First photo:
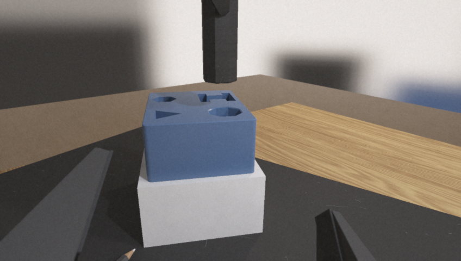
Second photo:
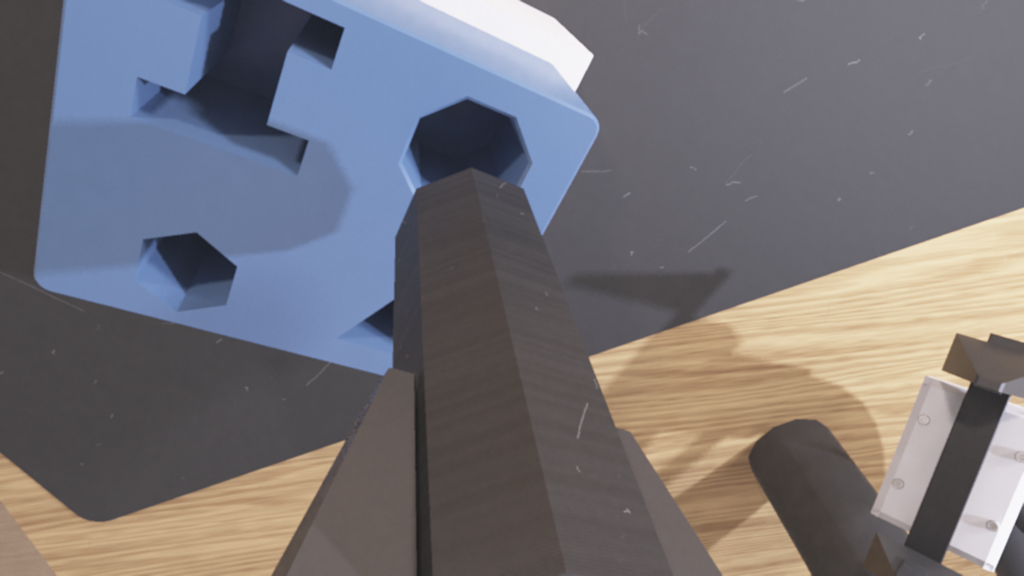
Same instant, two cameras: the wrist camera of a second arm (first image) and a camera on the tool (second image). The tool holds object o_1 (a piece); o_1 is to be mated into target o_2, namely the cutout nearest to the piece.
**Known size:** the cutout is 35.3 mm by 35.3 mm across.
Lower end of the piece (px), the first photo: (219,80)
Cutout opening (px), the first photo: (225,111)
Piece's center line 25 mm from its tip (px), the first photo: (219,56)
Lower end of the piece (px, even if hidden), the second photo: (468,233)
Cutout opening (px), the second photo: (466,163)
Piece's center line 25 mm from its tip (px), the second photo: (478,286)
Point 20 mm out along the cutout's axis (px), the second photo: (472,191)
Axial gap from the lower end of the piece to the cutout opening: 34.6 mm
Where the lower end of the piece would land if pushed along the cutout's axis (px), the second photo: (458,180)
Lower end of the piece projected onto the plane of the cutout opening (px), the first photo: (219,111)
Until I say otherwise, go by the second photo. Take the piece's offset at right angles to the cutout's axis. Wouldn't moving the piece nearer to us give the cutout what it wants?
Yes
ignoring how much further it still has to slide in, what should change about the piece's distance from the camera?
make it closer
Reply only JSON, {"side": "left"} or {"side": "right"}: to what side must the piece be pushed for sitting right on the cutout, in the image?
{"side": "right"}
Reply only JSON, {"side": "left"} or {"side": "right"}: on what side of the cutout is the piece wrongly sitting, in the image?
{"side": "left"}
